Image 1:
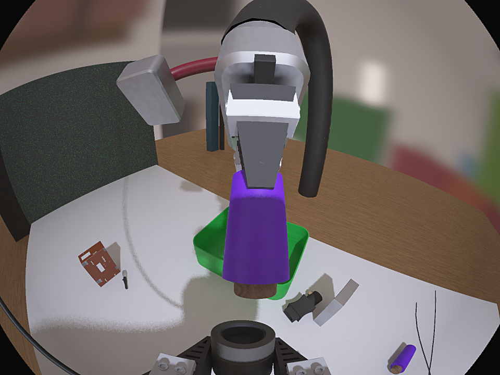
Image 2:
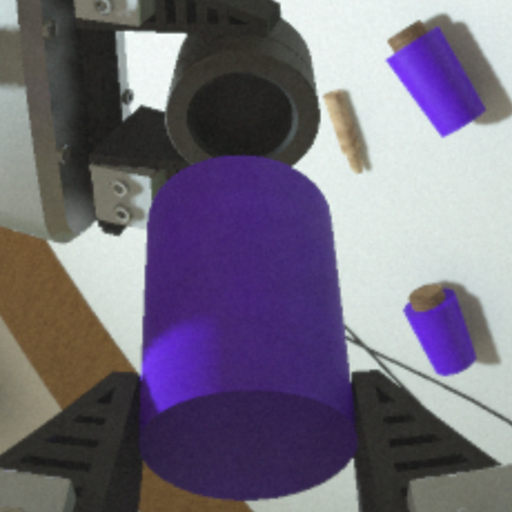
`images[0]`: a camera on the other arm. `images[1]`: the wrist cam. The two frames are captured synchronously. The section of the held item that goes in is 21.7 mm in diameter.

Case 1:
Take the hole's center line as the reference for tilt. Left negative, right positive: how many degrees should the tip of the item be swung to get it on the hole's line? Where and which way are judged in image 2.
2°
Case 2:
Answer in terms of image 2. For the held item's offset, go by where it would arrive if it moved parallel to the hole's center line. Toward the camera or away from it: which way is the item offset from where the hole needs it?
Away
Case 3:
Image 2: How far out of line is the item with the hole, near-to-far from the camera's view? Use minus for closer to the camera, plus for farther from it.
+5.7 mm
